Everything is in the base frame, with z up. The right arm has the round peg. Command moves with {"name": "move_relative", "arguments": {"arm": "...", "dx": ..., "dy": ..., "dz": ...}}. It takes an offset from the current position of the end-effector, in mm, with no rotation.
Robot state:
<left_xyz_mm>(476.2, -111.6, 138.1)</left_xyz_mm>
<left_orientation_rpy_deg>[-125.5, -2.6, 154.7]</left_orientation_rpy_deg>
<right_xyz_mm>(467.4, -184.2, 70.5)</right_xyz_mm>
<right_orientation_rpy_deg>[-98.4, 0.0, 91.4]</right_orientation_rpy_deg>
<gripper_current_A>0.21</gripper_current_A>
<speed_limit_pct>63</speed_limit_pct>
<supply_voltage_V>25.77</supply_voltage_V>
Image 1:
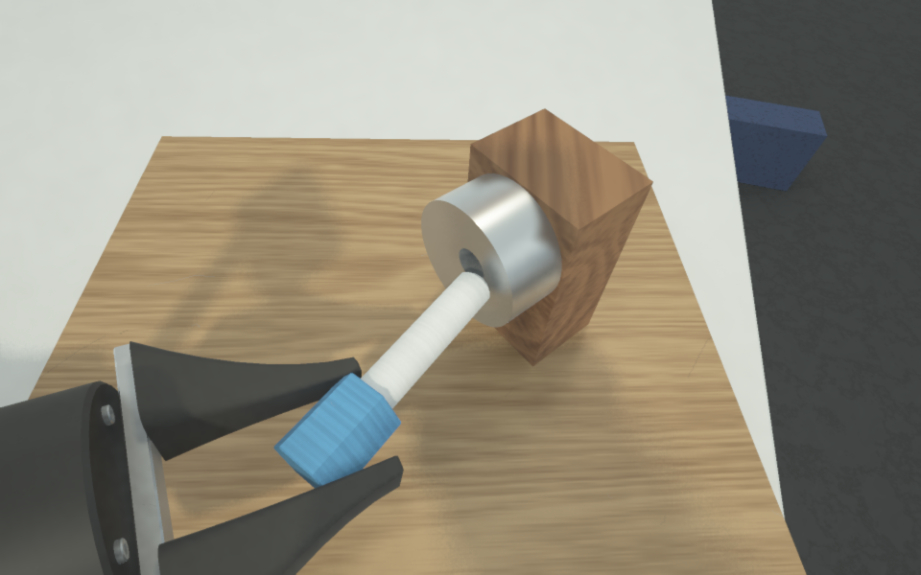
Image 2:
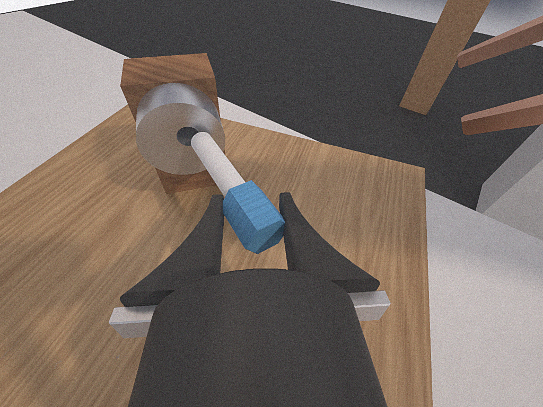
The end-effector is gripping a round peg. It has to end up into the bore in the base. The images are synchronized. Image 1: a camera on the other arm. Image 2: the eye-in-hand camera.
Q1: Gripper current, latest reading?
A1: 0.21 A
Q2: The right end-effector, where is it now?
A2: (467.4, -184.2, 70.5)
